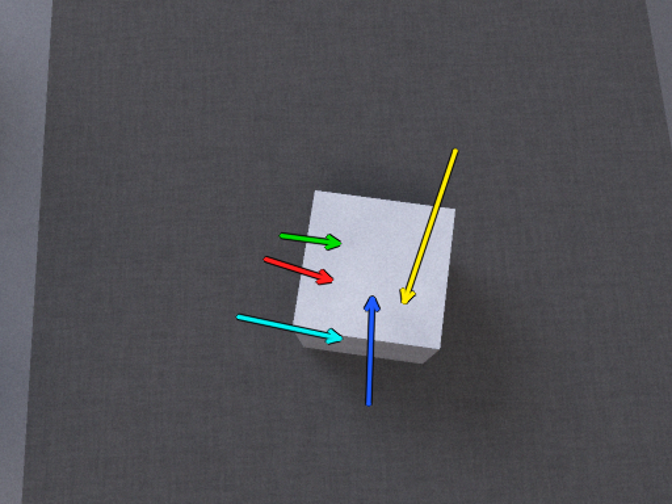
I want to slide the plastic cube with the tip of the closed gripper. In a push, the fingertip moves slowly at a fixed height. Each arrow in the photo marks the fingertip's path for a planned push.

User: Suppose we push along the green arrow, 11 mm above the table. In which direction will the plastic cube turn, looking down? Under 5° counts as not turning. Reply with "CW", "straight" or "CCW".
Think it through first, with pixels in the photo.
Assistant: The push goes from (281, 235) to (338, 243).
In the photo, it goes mostly right.
The center of mass is at (372, 284). Projected to the push's height, it's at (371, 292).
The push's line passes above the center of mass.
Pushing right, above the center of mass, turns it clockwise.
Answer: CW
